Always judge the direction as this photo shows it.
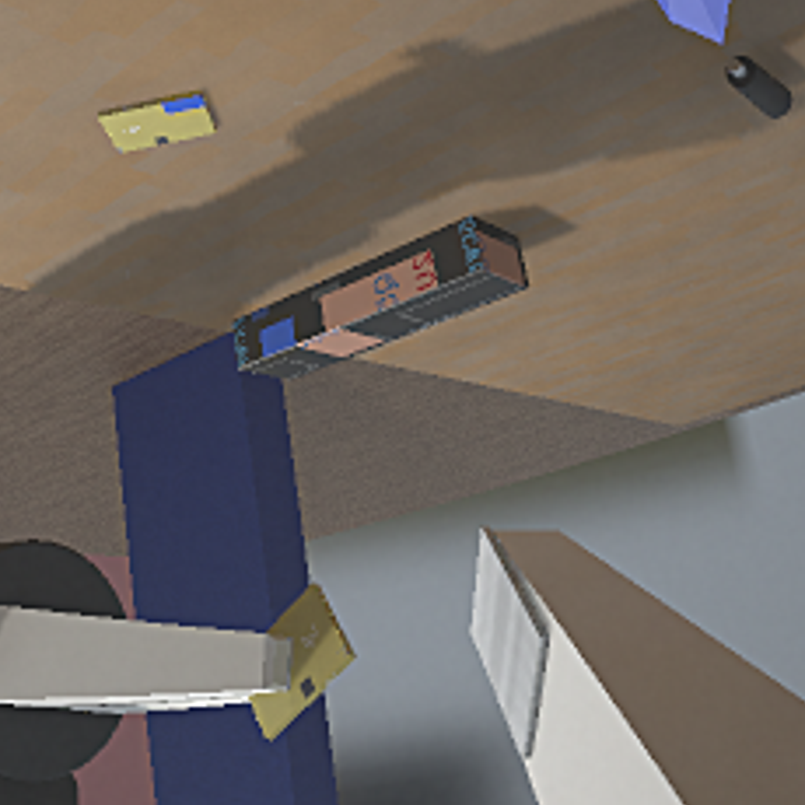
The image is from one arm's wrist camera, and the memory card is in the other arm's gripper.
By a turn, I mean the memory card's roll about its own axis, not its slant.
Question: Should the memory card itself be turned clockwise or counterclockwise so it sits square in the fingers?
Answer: Counterclockwise
